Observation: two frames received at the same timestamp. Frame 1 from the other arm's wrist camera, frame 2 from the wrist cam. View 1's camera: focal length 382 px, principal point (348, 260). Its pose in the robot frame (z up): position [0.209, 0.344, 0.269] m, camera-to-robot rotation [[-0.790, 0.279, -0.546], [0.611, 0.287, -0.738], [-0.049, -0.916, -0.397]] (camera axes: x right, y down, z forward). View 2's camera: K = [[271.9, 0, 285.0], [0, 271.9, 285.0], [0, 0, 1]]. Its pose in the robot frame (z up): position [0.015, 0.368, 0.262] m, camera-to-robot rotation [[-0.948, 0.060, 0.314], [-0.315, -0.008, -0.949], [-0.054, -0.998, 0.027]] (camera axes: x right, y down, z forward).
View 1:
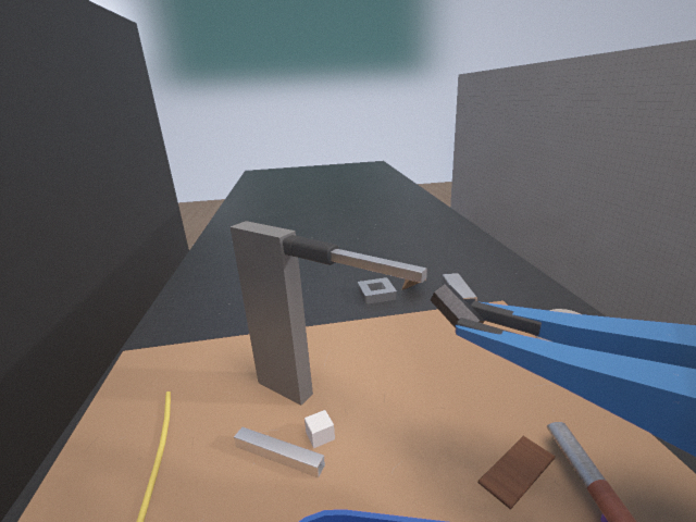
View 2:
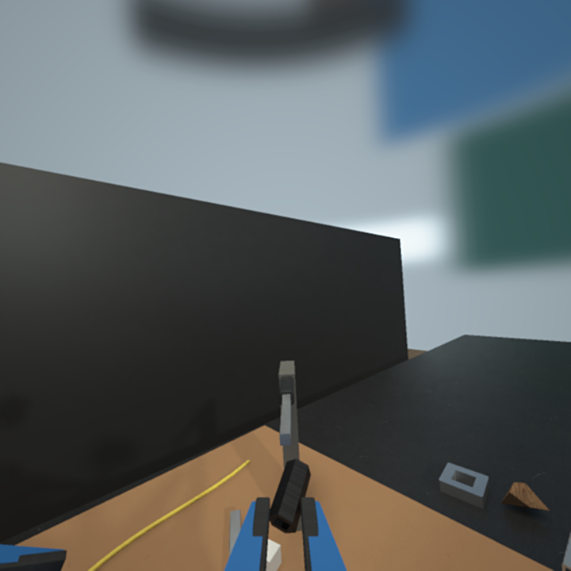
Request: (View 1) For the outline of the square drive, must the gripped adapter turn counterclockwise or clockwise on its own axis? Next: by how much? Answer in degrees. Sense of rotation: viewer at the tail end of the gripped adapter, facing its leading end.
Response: Counterclockwise, 24.2 degrees

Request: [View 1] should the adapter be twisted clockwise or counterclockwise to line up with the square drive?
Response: counterclockwise

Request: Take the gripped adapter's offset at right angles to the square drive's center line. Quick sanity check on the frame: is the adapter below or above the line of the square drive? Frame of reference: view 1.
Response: Below

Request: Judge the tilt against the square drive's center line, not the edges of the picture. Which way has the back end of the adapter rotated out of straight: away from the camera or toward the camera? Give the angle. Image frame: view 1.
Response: Toward the camera, 7.4°

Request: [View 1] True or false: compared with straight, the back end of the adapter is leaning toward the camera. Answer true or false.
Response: true

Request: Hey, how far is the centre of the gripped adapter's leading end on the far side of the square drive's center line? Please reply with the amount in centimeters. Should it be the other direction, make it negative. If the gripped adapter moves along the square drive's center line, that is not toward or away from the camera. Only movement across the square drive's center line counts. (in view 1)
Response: 1.16

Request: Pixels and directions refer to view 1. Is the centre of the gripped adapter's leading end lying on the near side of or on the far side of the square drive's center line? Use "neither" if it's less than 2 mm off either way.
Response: Far side

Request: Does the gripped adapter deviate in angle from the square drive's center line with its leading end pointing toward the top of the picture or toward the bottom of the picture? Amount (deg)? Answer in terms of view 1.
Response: Up, 31.3 degrees

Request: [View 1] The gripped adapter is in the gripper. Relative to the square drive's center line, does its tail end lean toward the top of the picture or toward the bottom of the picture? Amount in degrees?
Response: Down, 31.3 degrees
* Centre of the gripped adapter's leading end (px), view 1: (440, 292)
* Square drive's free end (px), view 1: (424, 275)
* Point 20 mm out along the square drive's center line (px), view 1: (461, 283)
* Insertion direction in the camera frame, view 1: [-0.82, -0.19, 0.54]
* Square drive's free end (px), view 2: (285, 439)
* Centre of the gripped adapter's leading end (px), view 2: (299, 467)
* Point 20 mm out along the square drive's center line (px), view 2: (284, 461)
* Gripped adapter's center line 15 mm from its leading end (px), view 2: (290, 496)
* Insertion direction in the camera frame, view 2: [0.02, 0.03, 1.00]
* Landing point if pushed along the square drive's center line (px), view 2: (298, 459)
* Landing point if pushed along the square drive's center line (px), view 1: (428, 289)

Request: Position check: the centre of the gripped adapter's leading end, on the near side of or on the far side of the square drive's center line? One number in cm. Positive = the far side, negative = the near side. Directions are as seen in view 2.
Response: 1.13
